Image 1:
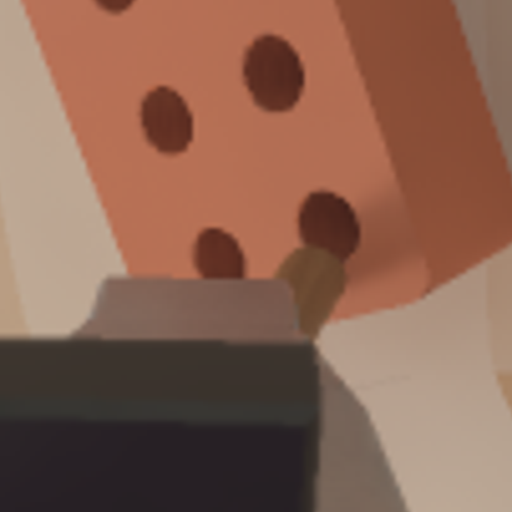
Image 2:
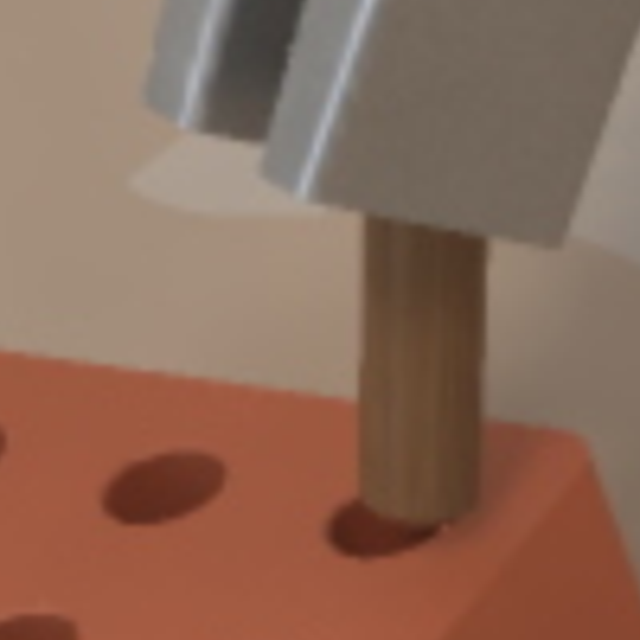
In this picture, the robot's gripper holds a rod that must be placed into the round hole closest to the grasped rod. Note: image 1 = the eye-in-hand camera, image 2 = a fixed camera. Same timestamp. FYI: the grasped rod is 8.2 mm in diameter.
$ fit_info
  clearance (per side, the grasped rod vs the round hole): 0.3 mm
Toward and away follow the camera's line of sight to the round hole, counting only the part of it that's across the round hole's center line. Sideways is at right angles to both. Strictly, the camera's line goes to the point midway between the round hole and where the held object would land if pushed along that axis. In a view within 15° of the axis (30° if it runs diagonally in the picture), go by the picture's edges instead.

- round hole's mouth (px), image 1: x=327, y=227
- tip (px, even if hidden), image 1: x=315, y=273
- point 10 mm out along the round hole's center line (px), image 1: x=275, y=253
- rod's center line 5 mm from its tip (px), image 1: x=303, y=292
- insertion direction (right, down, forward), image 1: [0.69, -0.40, 0.60]
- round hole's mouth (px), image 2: x=388, y=516
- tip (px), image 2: x=418, y=508
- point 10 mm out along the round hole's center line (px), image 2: x=342, y=403
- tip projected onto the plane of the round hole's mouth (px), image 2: x=431, y=539
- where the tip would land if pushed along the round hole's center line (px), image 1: x=329, y=266
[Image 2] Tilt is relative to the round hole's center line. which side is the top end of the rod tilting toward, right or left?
right
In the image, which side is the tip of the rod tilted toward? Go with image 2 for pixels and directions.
Left
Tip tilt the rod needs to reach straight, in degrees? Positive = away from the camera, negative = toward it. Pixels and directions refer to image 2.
+3.8°
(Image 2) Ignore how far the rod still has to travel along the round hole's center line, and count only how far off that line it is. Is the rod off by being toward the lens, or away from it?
Toward the lens, 4.3 mm.
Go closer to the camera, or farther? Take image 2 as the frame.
Farther.
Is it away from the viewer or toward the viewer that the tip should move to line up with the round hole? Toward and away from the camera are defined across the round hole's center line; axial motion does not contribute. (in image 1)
toward
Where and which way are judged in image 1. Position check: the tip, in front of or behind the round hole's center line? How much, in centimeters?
behind, 0.23 cm
